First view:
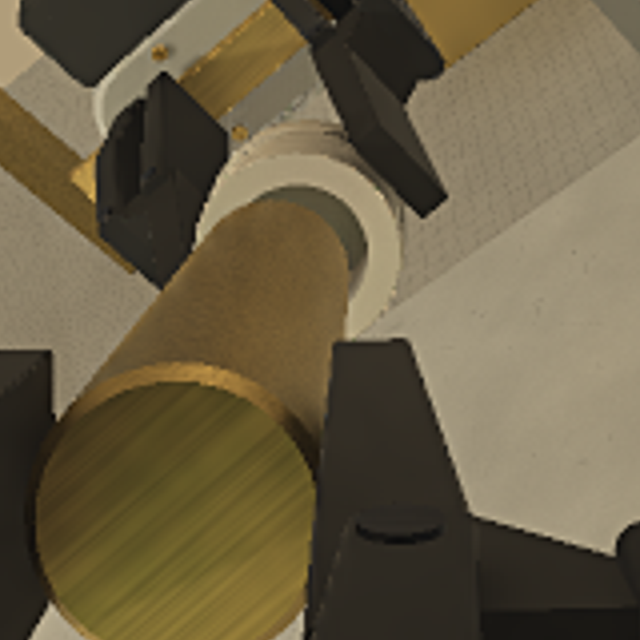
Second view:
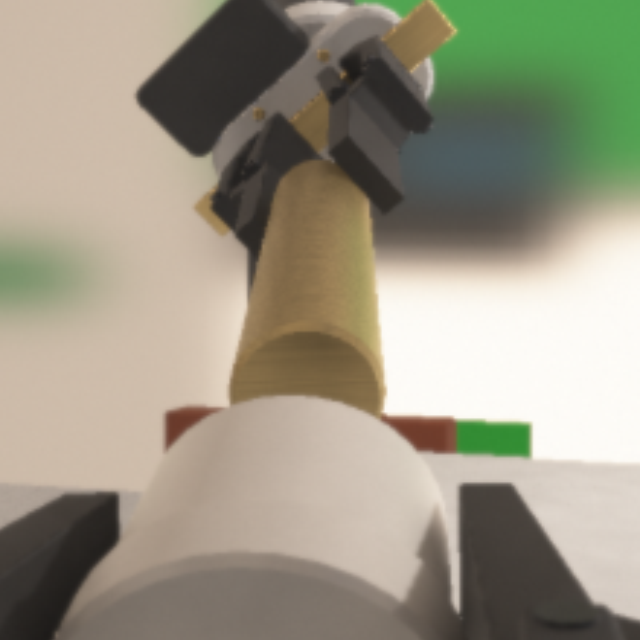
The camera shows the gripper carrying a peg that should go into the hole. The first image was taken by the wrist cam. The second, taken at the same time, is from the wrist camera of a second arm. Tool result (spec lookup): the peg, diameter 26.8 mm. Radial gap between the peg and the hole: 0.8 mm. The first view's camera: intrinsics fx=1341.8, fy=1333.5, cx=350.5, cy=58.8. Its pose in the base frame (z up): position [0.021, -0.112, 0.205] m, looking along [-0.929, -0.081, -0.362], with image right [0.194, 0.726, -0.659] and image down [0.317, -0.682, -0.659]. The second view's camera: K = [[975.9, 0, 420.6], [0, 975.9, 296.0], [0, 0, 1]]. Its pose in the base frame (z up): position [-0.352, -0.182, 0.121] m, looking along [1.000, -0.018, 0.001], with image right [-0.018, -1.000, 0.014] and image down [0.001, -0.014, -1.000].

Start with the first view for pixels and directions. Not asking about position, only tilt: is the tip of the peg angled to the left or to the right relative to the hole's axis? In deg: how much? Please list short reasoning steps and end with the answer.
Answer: Tip at (272, 275)
50 mm back along its center line: (248, 338)
If it were straight, that would be at (240, 364)
The difference has a component of 7.8 px to the right
At about 7.27 px/mm, that's 7.8 / 7.27 = 1.1 mm
Its rear end leans asin(1.1 / 50) = 1° that way, so its tip points to the left
So: 1° left

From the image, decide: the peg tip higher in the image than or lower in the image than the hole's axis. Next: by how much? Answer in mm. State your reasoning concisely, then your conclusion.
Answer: Tip at (272, 275), hole at (297, 254)
Gap along the axis ≈ 34.4 mm
Pushed straight in, it lands at (288, 232)
Its miss has a component of 21.3 px toward the top of the picture
Scale that way ≈ 4.9 px/mm
Offset = 21.3 / 4.9 = 4.3 mm
So: 4.3 mm higher

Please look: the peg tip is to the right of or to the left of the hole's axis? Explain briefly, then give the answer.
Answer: Tip at (272, 275), hole at (297, 254)
Gap along the axis ≈ 34.4 mm
Pushed straight in, it lands at (288, 232)
Its miss has a component of 9.6 px to the left
Scale that way ≈ 4.99 px/mm
Offset = 9.6 / 4.99 = 1.9 mm
So: Left

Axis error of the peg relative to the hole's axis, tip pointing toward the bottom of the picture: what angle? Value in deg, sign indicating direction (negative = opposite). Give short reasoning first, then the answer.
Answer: Tip at (272, 275)
50 mm back along its center line: (248, 338)
If it were straight, that would be at (240, 364)
The difference has a component of 24.9 px toward the top of the picture
At about 7.09 px/mm, that's 24.9 / 7.09 = 3.5 mm
Its rear end leans asin(3.5 / 50) = 4° that way, so its tip points toward the bottom of the picture
So: 4

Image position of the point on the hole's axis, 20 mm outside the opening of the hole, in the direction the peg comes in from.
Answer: (290, 279)

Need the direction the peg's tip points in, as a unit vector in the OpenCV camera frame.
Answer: [0.01, -0.01, 1.00]

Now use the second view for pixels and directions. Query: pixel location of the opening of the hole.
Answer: (295, 532)

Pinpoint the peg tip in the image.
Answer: (307, 397)

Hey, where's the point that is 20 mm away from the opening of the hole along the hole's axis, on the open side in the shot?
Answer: (309, 462)

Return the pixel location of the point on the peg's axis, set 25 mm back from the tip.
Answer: (312, 338)

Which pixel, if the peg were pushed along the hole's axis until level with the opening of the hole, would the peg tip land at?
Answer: (283, 503)
